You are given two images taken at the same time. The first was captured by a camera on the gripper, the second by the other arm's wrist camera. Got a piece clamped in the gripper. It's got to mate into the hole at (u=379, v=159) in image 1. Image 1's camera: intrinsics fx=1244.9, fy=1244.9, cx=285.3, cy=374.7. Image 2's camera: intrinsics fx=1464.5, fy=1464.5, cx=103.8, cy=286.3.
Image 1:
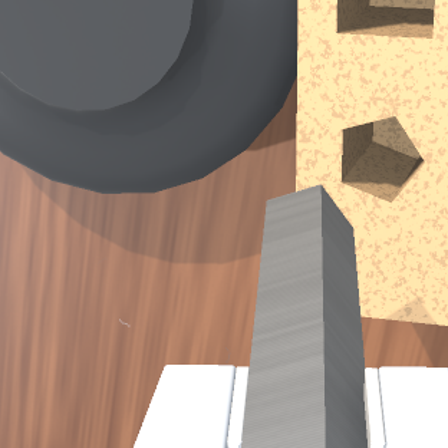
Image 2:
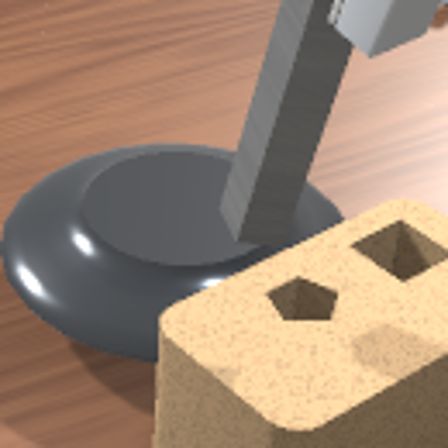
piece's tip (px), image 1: (305, 227)
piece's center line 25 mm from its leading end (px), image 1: (304, 287)
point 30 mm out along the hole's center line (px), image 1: (341, 212)
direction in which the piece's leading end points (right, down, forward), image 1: [0.02, -0.45, 0.89]
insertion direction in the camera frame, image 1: [0.25, -0.42, 0.87]
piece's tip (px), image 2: (256, 220)
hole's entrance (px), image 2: (303, 300)
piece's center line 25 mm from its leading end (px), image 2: (287, 128)
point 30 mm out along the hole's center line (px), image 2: (319, 177)
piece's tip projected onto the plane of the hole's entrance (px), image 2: (249, 292)
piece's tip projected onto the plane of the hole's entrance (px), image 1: (330, 195)
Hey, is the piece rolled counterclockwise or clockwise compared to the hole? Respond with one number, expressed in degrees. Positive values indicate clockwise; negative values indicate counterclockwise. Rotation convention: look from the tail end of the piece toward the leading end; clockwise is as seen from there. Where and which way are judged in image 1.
0
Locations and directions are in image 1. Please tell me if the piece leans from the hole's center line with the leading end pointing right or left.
left
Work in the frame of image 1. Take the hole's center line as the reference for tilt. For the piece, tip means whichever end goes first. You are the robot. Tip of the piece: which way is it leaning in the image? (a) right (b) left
b
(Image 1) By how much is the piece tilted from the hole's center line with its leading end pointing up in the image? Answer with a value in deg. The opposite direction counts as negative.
1
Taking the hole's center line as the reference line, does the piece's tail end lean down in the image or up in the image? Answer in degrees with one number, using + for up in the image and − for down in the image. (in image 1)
-1
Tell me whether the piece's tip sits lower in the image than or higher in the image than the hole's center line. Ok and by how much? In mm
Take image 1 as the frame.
7 mm lower
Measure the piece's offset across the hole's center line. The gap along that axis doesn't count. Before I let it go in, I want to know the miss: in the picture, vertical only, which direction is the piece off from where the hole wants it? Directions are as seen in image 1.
Down
